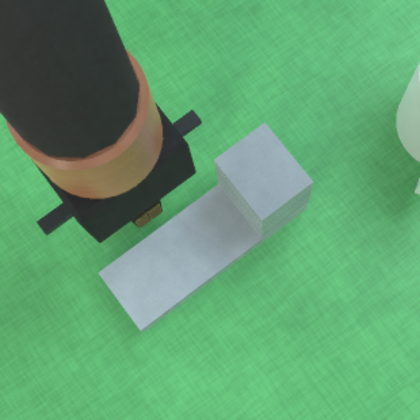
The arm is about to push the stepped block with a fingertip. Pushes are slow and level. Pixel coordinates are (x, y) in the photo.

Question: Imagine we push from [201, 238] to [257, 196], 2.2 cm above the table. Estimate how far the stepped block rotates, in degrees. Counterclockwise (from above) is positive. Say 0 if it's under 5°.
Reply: 0
